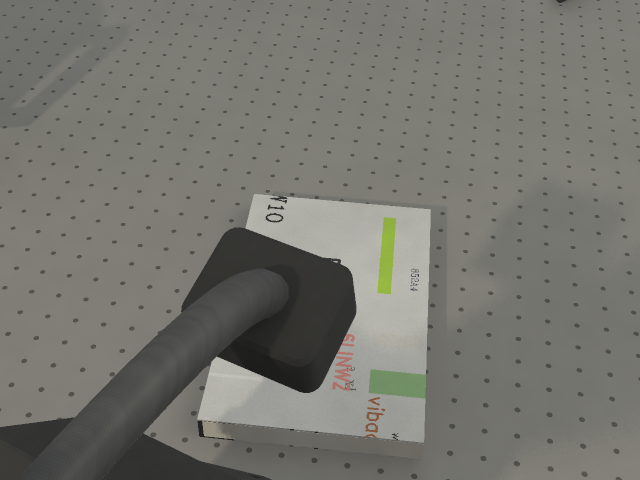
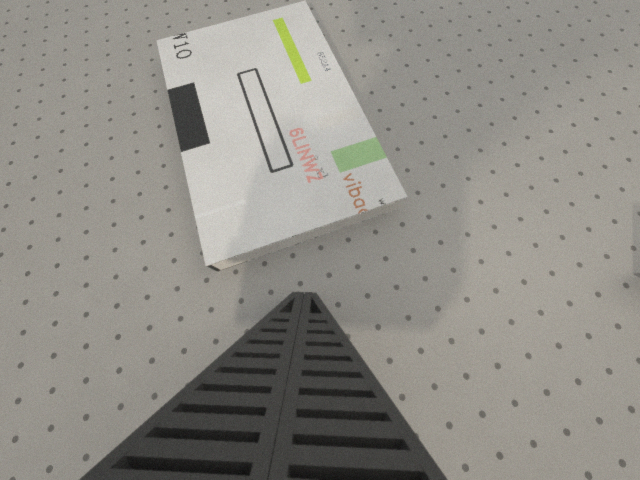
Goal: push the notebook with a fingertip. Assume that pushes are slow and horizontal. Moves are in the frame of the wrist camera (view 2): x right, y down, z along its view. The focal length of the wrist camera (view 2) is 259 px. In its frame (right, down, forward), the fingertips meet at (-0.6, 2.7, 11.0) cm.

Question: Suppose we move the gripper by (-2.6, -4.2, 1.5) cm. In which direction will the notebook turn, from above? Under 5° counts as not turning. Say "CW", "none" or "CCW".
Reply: CW

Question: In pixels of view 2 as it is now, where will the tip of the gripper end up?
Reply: (252, 209)

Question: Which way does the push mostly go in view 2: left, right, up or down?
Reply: up

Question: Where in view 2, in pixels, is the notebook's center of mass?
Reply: (267, 117)

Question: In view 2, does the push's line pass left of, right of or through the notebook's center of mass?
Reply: Left of it

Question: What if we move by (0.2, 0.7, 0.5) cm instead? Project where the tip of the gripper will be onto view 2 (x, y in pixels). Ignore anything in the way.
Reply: (310, 316)
